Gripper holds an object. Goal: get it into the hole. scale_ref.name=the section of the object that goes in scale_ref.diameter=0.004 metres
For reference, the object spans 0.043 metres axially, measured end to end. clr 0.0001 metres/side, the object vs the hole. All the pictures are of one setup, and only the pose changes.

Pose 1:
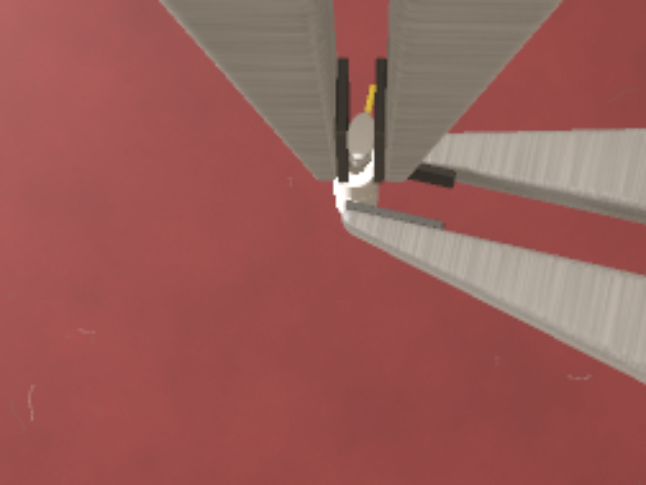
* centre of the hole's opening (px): (355, 162)

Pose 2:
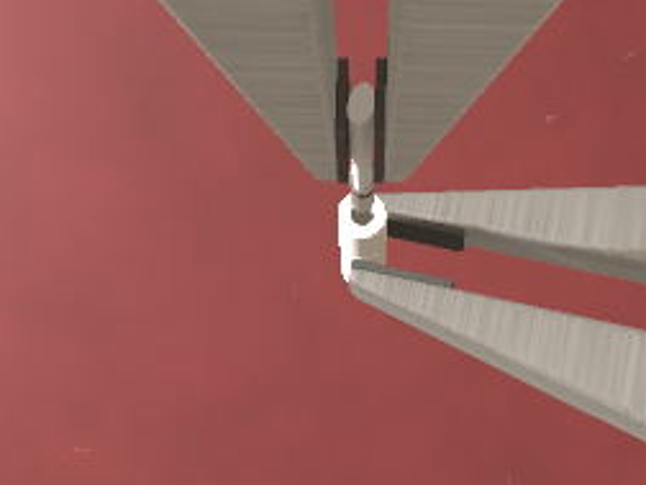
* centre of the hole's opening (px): (362, 214)

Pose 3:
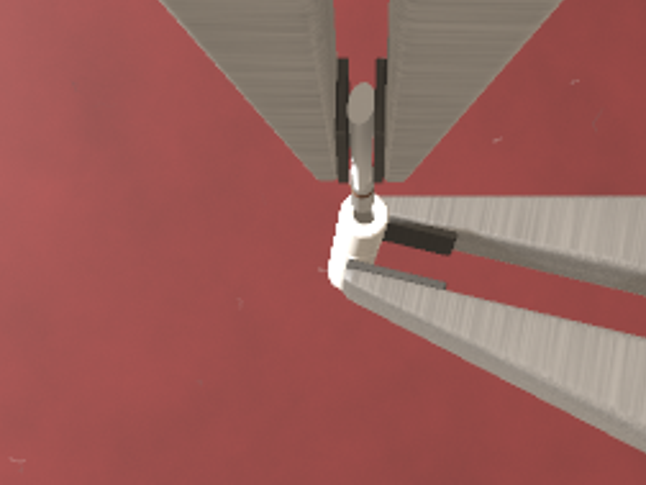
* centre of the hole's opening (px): (364, 213)

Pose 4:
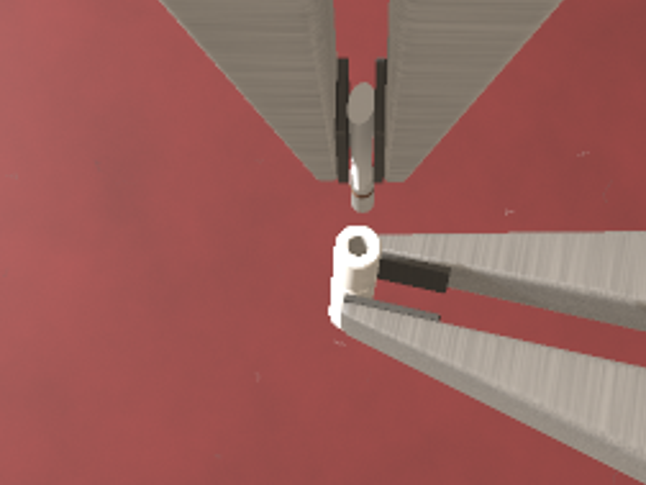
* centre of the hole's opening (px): (358, 245)

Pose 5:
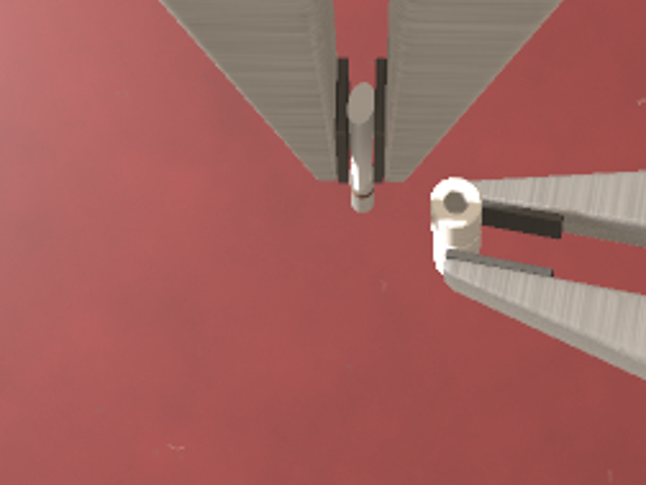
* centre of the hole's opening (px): (456, 201)

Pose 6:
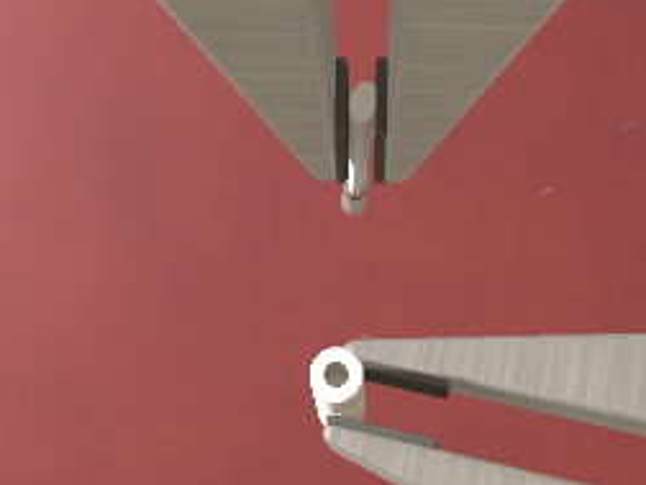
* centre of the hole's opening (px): (337, 374)

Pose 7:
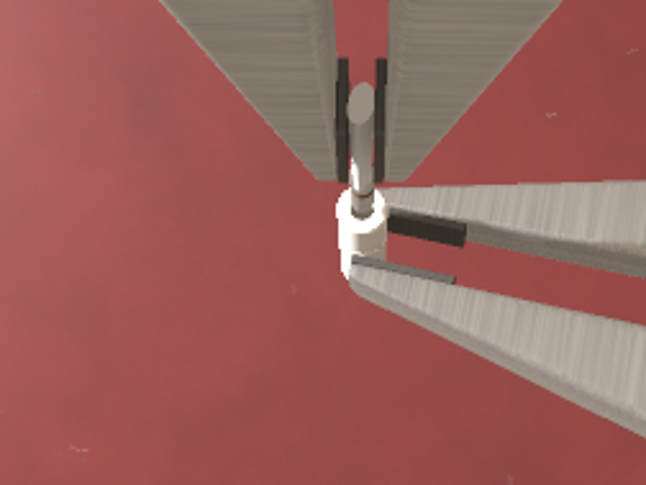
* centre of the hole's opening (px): (362, 208)

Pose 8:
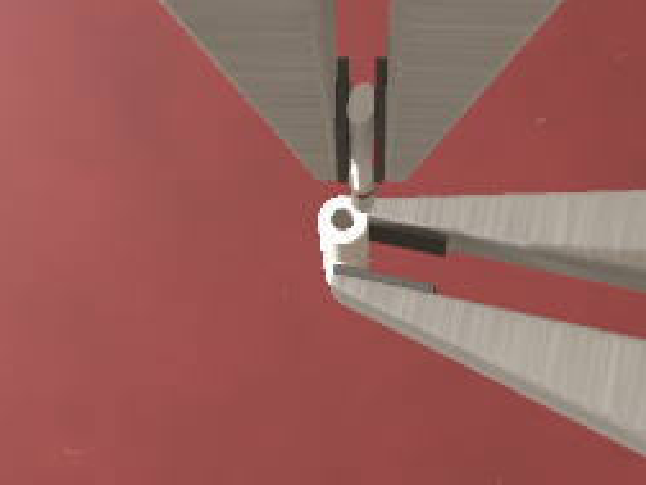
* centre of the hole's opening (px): (343, 219)
